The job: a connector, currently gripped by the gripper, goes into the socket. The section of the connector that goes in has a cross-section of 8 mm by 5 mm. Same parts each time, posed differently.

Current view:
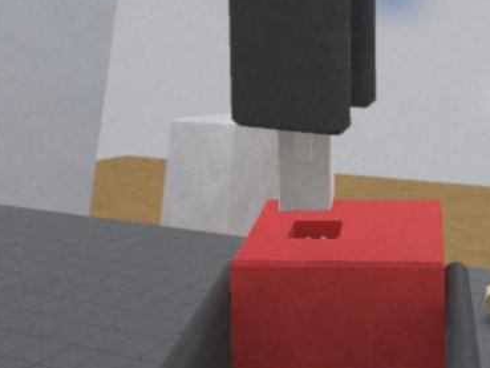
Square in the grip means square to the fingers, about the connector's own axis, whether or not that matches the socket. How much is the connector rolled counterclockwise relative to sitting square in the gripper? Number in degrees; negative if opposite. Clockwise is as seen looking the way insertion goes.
16.8
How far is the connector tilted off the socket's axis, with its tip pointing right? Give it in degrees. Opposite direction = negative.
0.0
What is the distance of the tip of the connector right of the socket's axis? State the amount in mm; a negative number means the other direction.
-1
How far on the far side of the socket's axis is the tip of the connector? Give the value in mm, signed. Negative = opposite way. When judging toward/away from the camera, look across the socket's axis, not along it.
-3

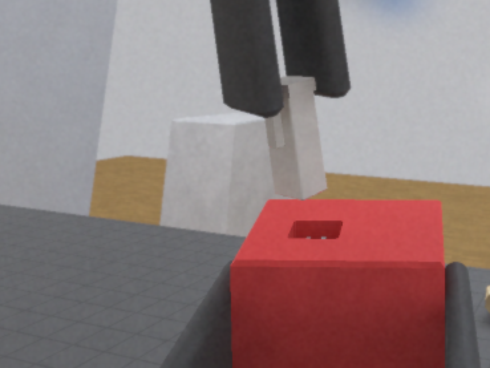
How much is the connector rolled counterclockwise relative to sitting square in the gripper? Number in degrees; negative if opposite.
10.8
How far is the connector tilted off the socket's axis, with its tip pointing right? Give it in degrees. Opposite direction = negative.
7.1
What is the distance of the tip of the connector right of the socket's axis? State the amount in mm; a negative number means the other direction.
-2
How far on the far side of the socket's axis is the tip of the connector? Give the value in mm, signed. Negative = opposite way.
-1

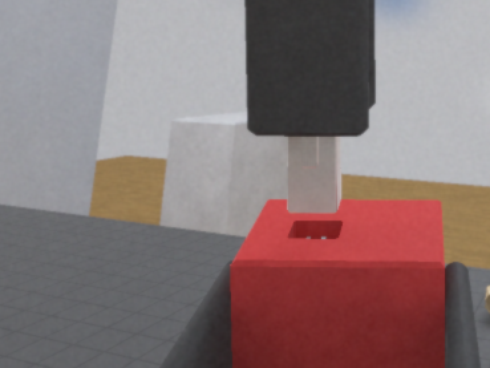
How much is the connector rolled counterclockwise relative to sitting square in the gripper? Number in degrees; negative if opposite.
0.0
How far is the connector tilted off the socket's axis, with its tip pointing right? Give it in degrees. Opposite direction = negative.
0.0
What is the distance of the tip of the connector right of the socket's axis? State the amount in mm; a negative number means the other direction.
0
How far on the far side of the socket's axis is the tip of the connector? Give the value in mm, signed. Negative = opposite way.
0

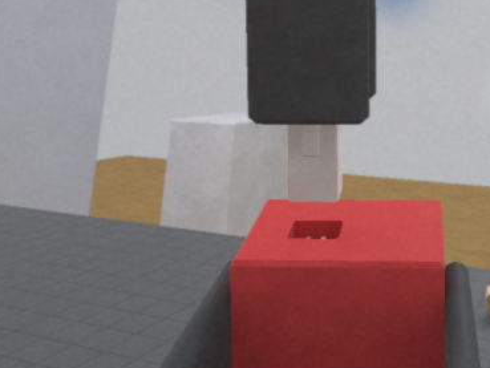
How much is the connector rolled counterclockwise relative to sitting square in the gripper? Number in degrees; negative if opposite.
0.0
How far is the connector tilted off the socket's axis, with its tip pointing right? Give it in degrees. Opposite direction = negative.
0.0
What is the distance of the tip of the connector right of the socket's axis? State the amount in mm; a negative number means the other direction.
0
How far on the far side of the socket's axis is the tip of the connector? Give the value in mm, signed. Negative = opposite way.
0

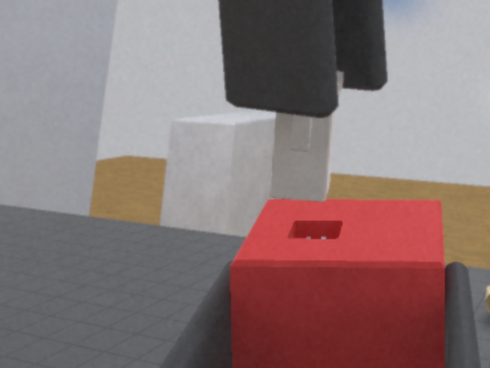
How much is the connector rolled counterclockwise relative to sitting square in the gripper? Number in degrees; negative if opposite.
29.7
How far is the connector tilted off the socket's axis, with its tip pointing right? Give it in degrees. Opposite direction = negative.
-4.9
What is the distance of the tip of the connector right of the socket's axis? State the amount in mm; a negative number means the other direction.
-2
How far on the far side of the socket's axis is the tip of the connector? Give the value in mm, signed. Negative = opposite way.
-9

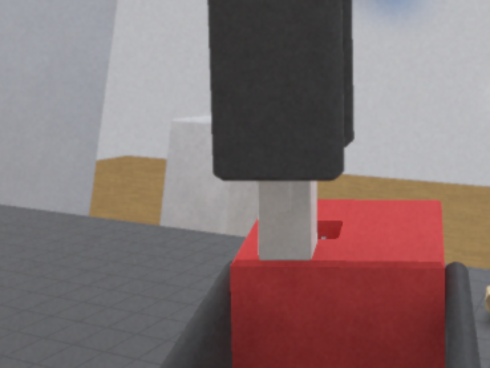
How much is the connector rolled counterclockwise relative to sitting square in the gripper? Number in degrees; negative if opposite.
0.0
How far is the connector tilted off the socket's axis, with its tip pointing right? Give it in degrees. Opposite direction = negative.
0.0
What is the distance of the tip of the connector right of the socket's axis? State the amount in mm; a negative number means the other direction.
-4
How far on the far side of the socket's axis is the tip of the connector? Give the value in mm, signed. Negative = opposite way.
-6

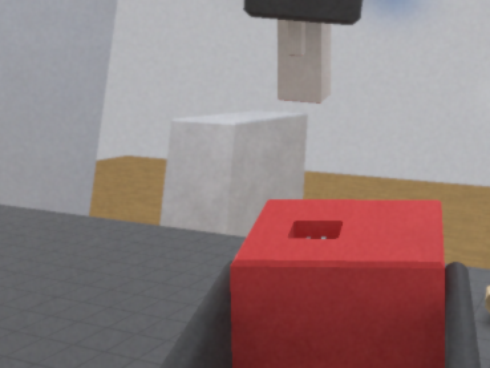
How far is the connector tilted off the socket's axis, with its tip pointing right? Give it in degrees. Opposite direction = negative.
-0.6
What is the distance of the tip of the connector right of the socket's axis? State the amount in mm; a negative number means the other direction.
-2
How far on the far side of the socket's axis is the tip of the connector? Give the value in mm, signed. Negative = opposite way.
5

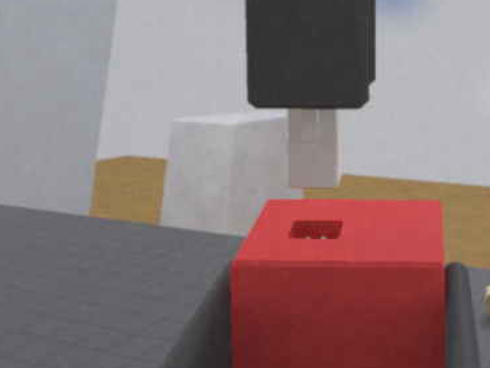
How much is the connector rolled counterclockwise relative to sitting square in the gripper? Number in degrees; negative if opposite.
0.0
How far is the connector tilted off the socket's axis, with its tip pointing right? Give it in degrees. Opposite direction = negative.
0.0
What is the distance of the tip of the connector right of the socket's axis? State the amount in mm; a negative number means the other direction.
0
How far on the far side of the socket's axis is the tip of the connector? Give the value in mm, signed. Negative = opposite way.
0
